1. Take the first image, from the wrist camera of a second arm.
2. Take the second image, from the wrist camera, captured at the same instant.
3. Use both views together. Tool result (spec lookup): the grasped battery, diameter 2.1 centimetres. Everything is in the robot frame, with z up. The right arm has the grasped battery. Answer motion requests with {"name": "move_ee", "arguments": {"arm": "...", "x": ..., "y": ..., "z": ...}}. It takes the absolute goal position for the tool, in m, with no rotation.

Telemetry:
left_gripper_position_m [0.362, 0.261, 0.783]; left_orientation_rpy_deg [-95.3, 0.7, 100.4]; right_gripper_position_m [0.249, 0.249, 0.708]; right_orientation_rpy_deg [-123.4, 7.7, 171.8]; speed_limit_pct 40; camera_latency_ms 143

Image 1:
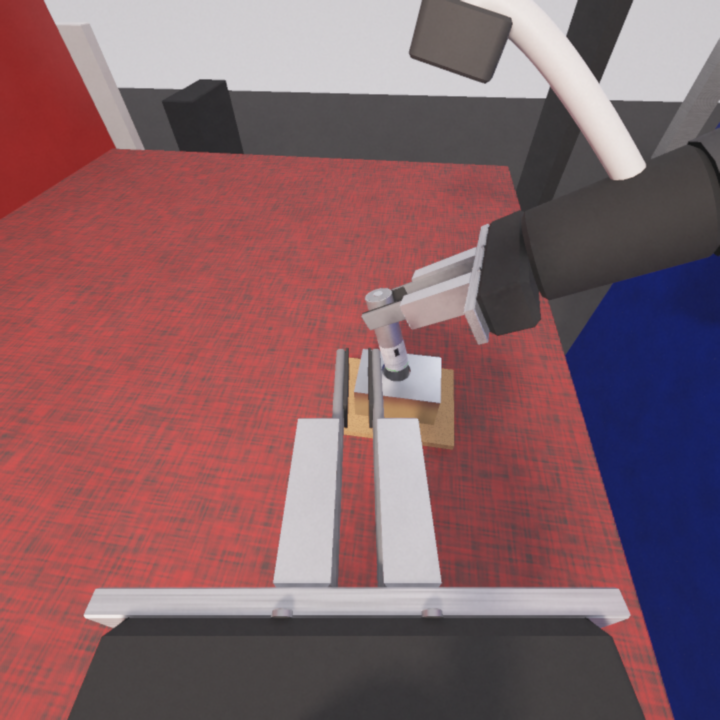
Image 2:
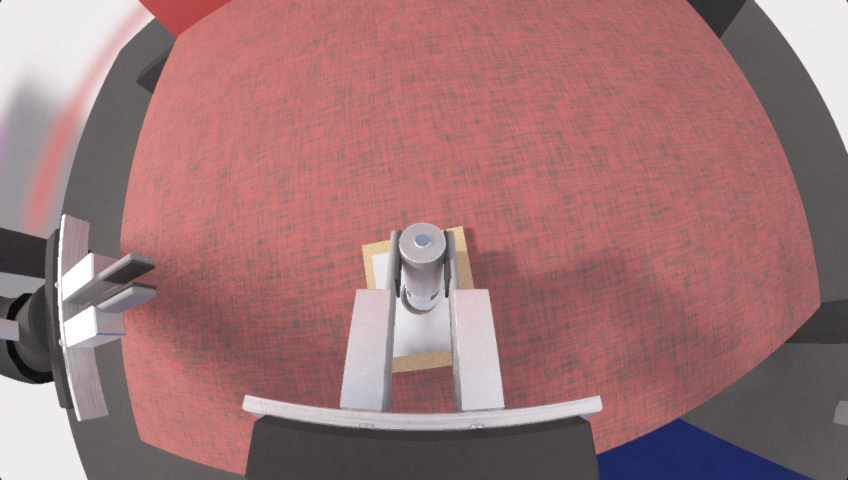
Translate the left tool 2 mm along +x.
{"name": "move_ee", "arguments": {"arm": "left", "x": 0.364, "y": 0.261, "z": 0.783}}
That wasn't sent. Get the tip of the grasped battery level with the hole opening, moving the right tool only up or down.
{"name": "move_ee", "arguments": {"arm": "right", "x": 0.249, "y": 0.249, "z": 0.703}}
